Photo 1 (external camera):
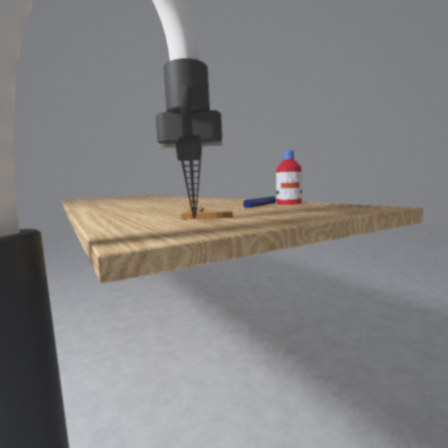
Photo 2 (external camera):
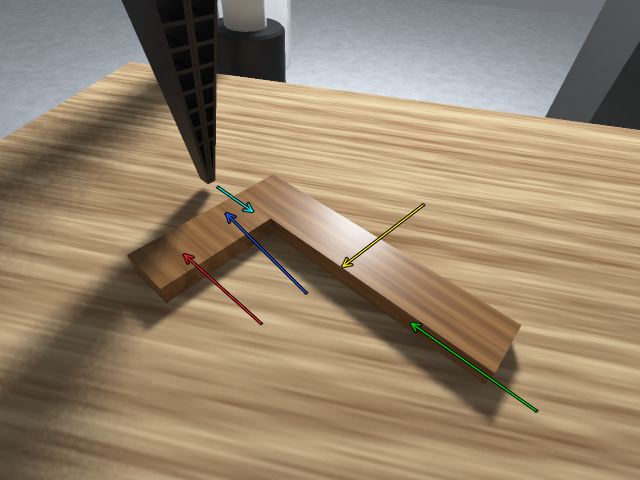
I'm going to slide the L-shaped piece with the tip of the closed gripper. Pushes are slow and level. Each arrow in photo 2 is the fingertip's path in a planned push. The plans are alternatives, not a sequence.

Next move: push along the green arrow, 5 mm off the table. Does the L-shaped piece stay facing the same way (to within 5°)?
Yes.

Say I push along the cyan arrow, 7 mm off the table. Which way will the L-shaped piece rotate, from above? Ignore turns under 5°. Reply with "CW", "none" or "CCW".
none
